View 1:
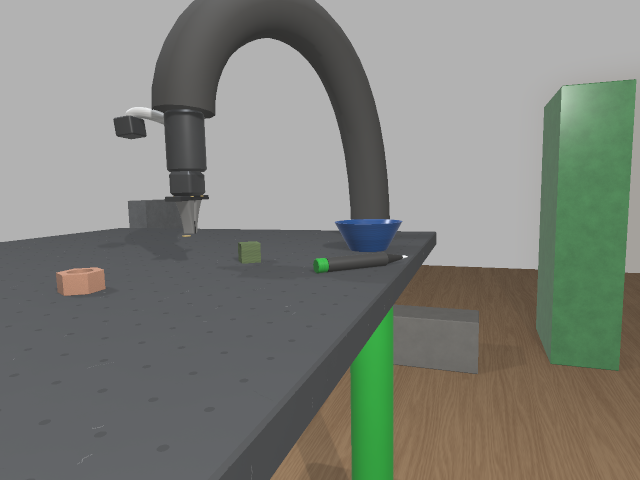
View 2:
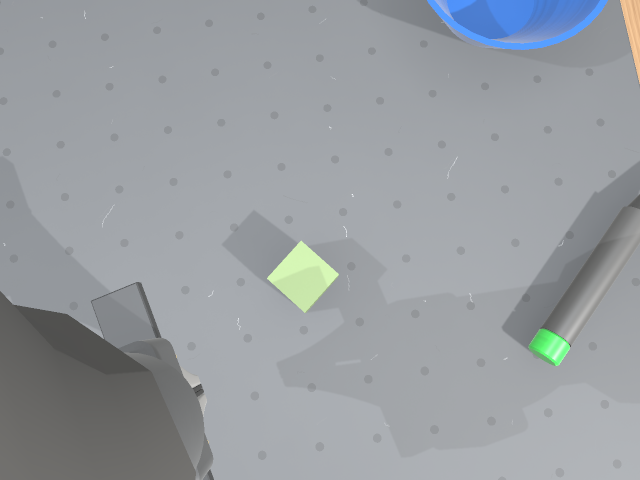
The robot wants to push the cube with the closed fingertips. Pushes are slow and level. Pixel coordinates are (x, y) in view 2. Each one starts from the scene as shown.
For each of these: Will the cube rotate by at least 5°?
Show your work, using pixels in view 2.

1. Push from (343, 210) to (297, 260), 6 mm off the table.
Center of mass: (303, 277)
Looking along the push, its line passes 9 mm right of the center of mass.
Pushing on the right turns it counterclockwise.
Answer: Yes

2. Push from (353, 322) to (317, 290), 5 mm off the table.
Center of mass: (303, 277)
The line of the push goes through the center of mass.
That leaves almost no lever to turn it.
Answer: No

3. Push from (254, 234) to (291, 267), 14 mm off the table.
Center of mass: (303, 277)
The line of the push goes through the center of mass.
That leaves almost no lever to turn it.
Answer: No

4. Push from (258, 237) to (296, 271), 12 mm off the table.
Center of mass: (303, 277)
The line of the push goes through the center of mass.
That leaves almost no lever to turn it.
Answer: No
